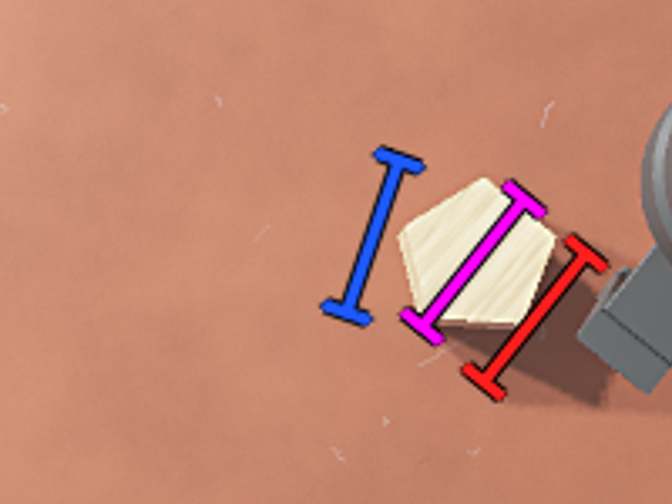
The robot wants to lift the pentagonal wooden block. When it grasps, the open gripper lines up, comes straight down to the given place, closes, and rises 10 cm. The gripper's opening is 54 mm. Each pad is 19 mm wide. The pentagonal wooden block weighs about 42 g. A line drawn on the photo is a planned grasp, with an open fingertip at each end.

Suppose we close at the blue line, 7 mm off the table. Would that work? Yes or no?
No
